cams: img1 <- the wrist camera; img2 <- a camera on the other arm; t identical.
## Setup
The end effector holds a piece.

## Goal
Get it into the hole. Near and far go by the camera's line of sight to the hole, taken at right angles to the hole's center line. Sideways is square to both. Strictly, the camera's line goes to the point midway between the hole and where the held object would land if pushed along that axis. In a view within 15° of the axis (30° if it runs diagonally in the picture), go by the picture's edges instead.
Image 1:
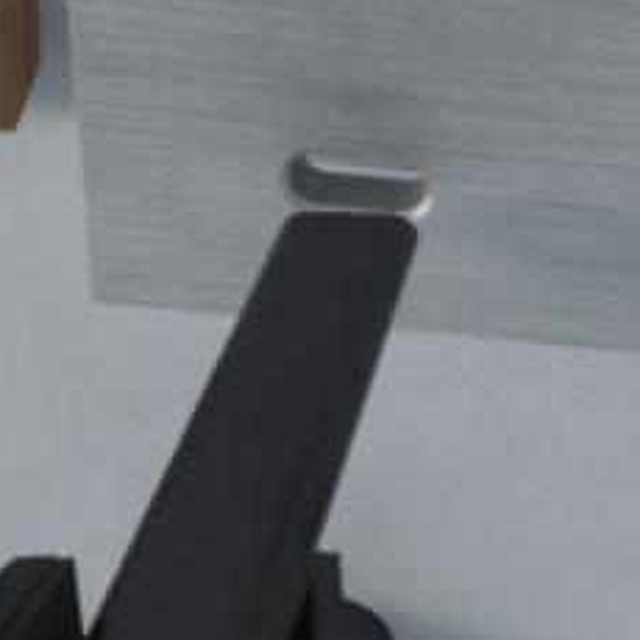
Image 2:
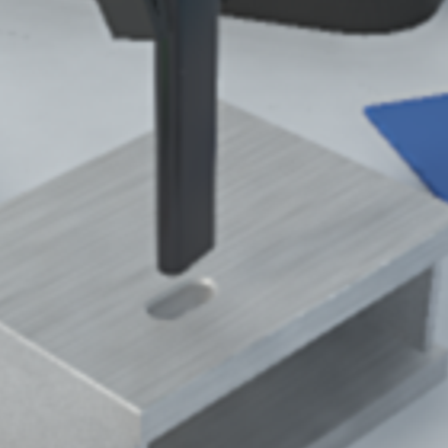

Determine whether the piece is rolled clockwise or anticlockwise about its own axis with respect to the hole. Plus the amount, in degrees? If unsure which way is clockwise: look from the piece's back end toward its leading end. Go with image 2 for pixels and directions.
8° anticlockwise

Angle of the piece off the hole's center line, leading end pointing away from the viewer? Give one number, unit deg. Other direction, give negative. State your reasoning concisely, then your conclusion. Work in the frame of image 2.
Leading end at (185, 255)
50 mm back along its center line: (186, 17)
If it were straight, that would be at (190, 8)
The difference has a component of 7.5 px toward the viewer
At about 2.56 px/mm, that's 7.5 / 2.56 = 2.9 mm
Its back end leans asin(2.9 / 50) = 3° that way, so its leading end points away from the viewer
So: 3

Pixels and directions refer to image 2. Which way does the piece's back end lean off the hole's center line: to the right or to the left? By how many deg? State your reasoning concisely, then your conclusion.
Leading end at (185, 255)
50 mm back along its center line: (186, 17)
If it were straight, that would be at (190, 8)
The difference has a component of 3.8 px to the left
At about 5.89 px/mm, that's 3.8 / 5.89 = 0.6 mm
Its back end leans asin(0.6 / 50) = 1° that way, so its leading end points to the right
So: 1° left

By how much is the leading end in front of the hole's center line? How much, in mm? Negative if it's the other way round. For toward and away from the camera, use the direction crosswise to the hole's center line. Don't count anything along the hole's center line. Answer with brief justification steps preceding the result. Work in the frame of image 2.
Image 2: leading end at (185, 255), hole at (181, 298)
Image 1: leading end at (349, 235), hole at (356, 186)
Let g be the gap along the axis, d the offset away from image 2's camera, and s the offset to the right in image 2
s ≈ 0.7 mm
In image 2 it looks 8.0 mm out along the axis: 0.83 g + 0.57 d = 8.0
In image 1 it looks 5.1 mm out along the axis: 0.56 g - 0.7 d + 0.44 s = 5.1
Solving: g = 9.3 mm, d = 0.6 mm
So: -0.6

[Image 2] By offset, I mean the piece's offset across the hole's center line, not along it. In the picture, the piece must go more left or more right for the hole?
More left

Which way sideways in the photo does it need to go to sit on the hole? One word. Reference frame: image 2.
left

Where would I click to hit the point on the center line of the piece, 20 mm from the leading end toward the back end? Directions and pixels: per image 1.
(299, 361)

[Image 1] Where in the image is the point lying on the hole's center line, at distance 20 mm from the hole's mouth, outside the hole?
(320, 295)

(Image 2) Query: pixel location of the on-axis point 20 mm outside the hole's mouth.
(183, 208)

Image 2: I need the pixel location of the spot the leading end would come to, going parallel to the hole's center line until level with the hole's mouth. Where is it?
(185, 296)

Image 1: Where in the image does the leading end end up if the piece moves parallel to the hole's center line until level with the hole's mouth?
(365, 188)
